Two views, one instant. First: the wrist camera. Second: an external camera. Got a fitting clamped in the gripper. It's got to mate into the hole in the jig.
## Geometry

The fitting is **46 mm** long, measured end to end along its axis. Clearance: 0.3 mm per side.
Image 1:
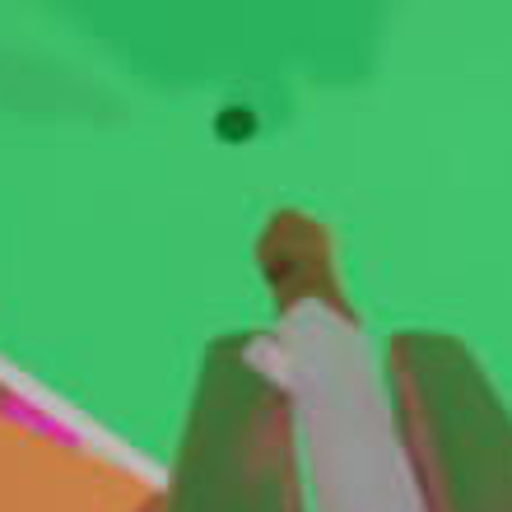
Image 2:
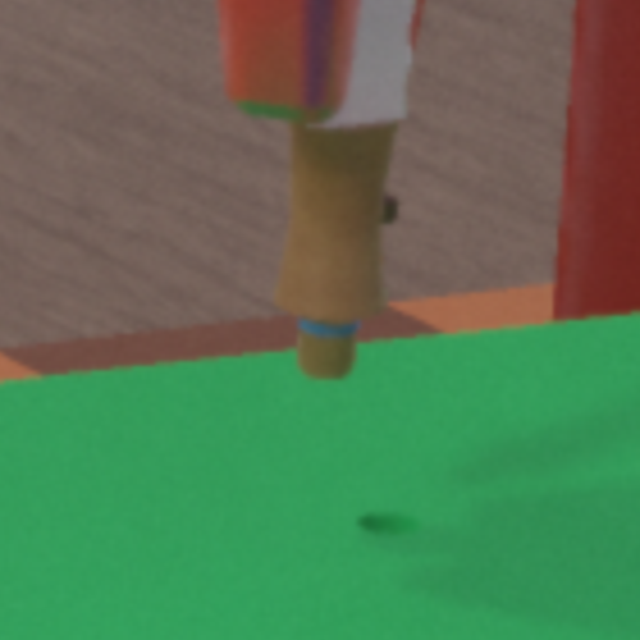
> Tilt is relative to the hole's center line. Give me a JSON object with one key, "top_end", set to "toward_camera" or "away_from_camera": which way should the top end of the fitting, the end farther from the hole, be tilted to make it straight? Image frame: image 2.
{"top_end": "away_from_camera"}
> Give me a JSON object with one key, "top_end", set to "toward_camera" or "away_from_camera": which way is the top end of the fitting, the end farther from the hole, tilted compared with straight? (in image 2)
{"top_end": "toward_camera"}
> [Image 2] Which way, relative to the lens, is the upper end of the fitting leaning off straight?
Toward the lens
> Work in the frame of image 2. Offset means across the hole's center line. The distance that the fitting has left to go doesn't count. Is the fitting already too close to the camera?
Yes
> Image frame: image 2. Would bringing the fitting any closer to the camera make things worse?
Yes
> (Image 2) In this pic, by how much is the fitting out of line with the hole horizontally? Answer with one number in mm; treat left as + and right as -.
+4.8 mm
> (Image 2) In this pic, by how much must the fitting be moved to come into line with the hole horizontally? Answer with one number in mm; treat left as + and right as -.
-4.8 mm
